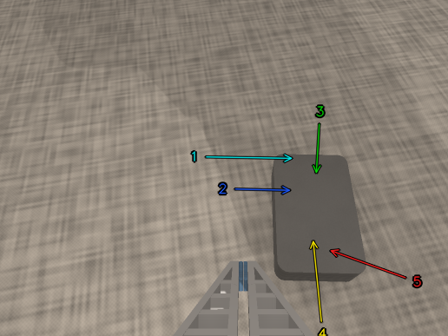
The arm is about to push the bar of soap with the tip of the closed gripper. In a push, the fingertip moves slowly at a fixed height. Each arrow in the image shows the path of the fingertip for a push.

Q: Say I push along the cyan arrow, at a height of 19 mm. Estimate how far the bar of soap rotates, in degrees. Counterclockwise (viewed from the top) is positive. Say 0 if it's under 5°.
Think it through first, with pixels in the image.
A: The push goes from (206, 156) to (291, 158).
In the image, it goes mostly right.
The center of mass is at (312, 214). Projected to the push's height, it's at (314, 209).
The push's line passes above the center of mass.
Pushing right, above the center of mass, turns it clockwise.
Answer: -19
